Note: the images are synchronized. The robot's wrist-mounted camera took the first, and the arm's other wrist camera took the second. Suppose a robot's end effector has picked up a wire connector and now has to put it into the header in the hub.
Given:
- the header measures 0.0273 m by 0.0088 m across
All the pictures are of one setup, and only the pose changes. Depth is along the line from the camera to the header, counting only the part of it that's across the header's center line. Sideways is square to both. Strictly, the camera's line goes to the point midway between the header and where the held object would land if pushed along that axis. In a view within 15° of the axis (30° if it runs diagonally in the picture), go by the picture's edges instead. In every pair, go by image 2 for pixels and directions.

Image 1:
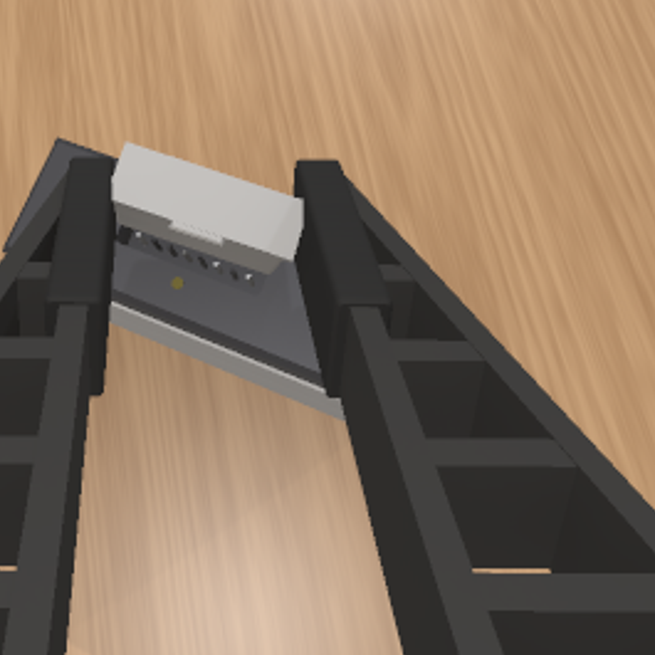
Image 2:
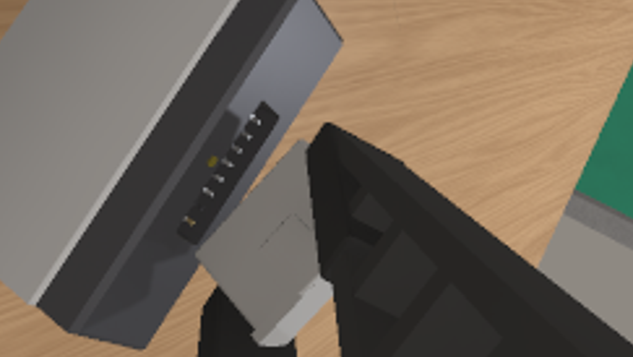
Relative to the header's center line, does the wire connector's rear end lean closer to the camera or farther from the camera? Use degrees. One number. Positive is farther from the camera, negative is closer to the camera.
-1

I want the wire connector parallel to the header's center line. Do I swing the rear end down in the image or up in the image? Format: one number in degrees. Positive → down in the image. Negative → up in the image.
-13

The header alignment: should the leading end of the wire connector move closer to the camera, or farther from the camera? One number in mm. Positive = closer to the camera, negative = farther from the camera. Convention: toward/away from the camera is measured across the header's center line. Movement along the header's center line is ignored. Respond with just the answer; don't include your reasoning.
+2.2

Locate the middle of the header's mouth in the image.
(229, 173)

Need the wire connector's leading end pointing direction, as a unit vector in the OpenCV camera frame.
[-0.60, -0.61, 0.52]

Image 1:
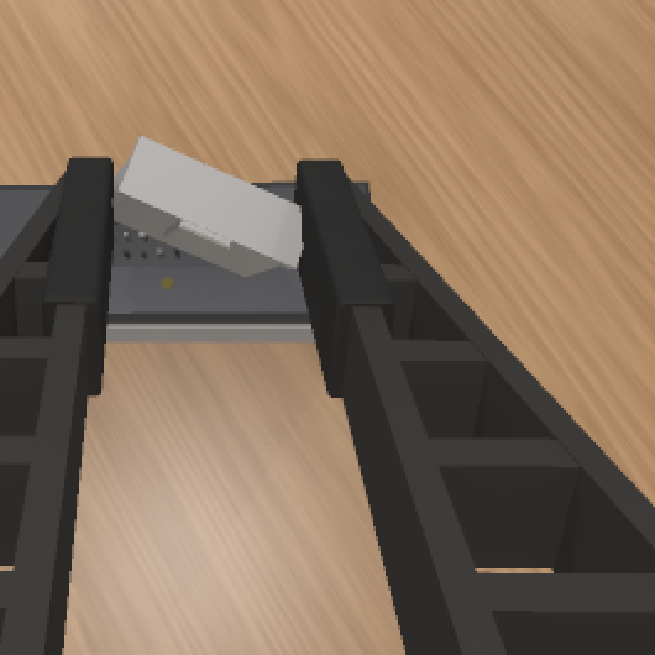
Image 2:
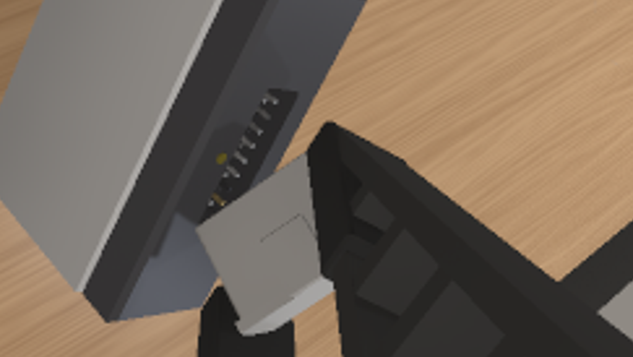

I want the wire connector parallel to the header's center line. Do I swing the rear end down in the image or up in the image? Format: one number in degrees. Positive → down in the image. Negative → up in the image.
-17

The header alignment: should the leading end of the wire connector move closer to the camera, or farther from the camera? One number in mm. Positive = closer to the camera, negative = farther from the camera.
+3.1

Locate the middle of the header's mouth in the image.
(248, 158)

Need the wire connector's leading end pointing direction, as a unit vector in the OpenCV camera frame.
[-0.45, -0.77, 0.44]

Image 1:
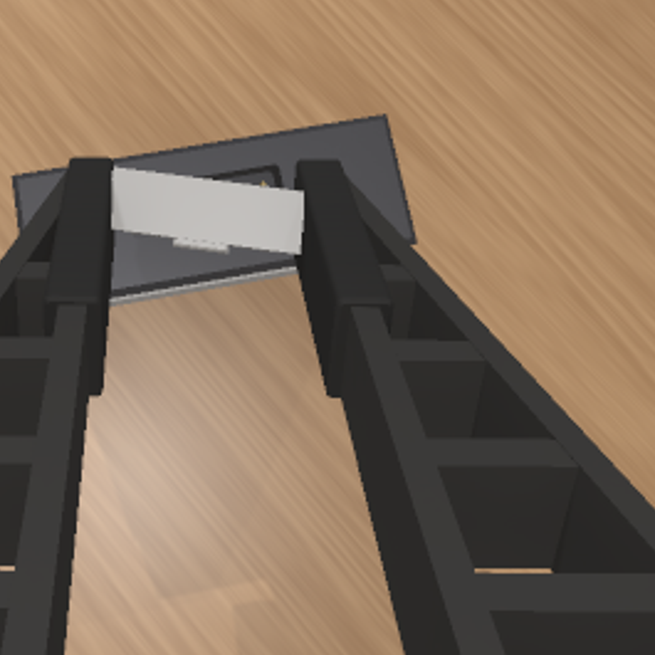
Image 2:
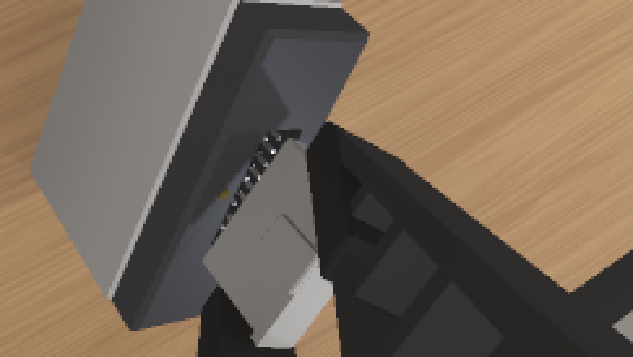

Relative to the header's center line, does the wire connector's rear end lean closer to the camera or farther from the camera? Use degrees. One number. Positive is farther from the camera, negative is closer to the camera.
-5

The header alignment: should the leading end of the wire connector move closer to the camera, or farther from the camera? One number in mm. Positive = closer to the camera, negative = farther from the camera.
-3.2

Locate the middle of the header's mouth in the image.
(255, 189)

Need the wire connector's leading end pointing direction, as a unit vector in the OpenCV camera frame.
[-0.53, -0.55, 0.65]

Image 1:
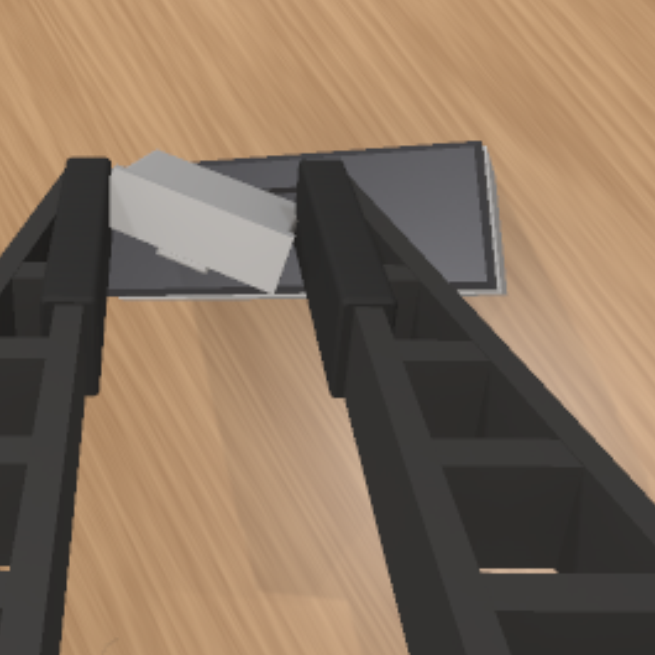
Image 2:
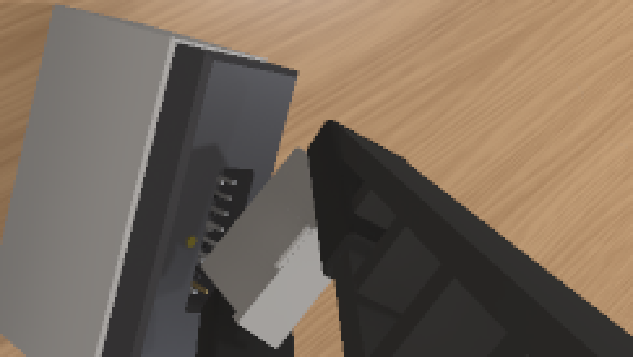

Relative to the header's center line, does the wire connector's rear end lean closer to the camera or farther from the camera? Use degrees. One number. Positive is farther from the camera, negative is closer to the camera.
-17

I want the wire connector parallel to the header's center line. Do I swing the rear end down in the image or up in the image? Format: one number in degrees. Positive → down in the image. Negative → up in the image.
-10

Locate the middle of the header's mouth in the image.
(220, 241)

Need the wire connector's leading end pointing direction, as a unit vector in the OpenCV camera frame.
[-0.40, -0.28, 0.87]

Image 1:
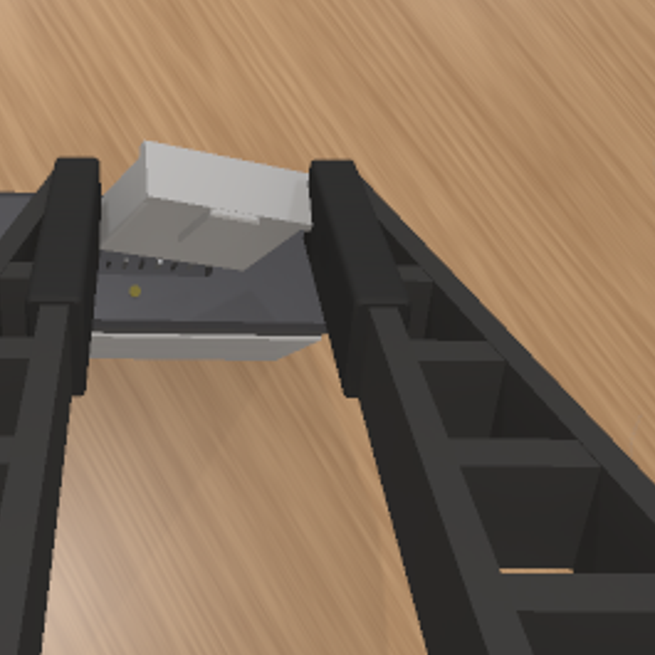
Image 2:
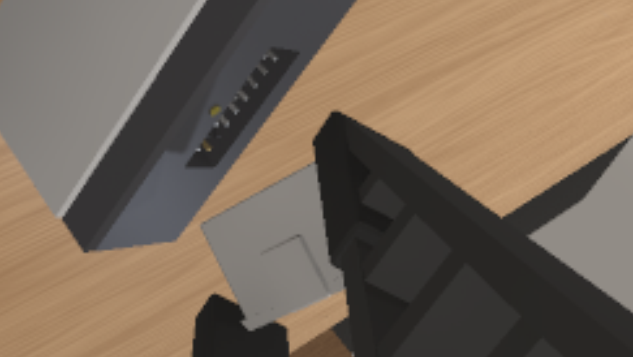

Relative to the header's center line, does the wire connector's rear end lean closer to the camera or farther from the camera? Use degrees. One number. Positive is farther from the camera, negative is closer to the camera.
+21

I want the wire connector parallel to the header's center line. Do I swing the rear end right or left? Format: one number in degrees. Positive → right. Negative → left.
+13

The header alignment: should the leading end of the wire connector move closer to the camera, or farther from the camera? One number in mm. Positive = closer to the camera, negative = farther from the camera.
+1.9

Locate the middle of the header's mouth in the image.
(241, 110)

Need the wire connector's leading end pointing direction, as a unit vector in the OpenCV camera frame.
[-0.46, -0.88, 0.10]

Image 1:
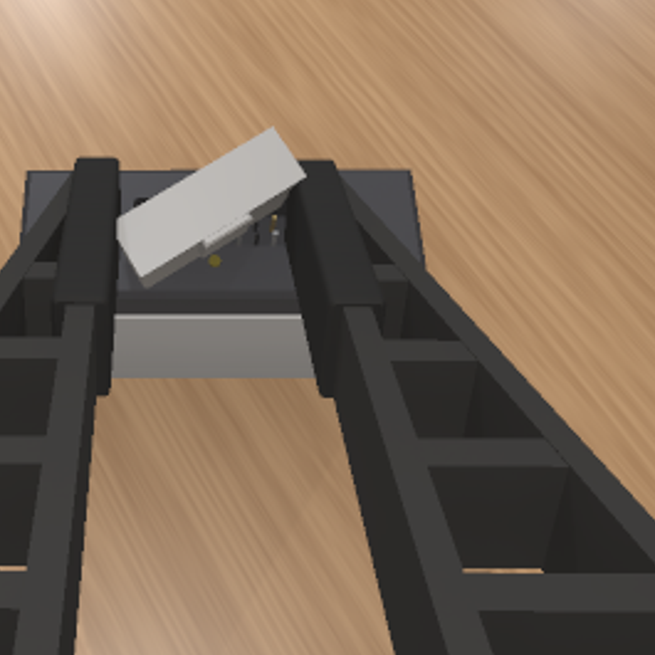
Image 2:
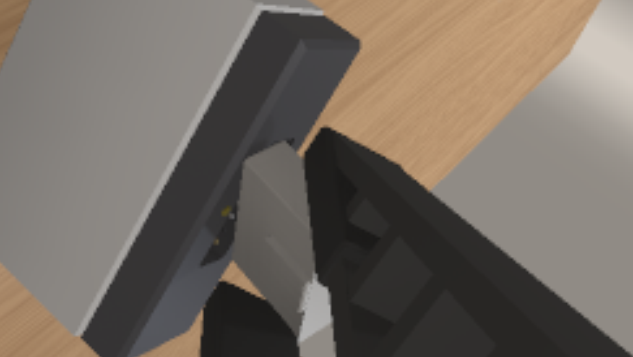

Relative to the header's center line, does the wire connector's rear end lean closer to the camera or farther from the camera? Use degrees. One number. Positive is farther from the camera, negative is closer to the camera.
-10

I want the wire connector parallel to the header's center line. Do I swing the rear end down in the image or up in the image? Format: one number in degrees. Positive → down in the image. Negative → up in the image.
-7

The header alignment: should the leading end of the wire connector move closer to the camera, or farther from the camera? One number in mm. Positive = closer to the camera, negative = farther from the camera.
-2.3

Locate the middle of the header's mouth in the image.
(246, 203)

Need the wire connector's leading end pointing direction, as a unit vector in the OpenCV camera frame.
[-0.60, -0.61, 0.52]
